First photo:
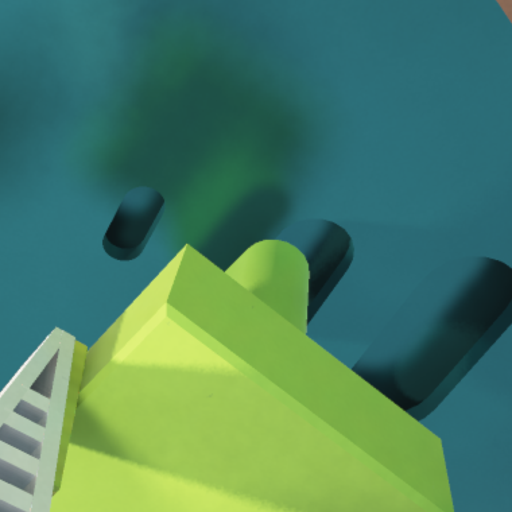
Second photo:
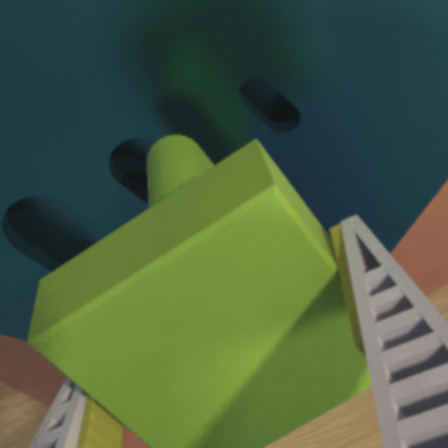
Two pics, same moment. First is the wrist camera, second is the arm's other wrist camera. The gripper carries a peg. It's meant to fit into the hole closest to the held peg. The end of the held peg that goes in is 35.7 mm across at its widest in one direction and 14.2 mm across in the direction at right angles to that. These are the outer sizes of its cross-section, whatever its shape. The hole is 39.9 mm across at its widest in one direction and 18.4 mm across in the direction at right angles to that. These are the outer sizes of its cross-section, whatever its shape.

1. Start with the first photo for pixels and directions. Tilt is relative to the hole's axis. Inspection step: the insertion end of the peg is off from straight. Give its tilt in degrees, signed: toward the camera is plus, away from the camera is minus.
-6°
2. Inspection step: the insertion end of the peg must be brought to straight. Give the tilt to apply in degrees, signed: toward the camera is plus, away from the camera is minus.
6°
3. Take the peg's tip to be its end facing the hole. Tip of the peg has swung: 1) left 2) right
2
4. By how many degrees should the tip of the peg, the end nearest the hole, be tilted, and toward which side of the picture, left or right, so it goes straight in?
8° to the left
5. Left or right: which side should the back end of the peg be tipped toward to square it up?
Right
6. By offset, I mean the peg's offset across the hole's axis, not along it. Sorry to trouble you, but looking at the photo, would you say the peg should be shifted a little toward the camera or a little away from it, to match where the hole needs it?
away
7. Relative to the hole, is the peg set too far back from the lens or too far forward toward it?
Too far forward toward the lens, 6.9 mm.
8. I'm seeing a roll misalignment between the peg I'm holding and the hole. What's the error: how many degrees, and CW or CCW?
11° CW
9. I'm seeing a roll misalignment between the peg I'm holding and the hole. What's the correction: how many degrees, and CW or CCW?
11° CCW
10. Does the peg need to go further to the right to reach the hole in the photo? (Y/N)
Y
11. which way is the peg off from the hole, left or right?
left
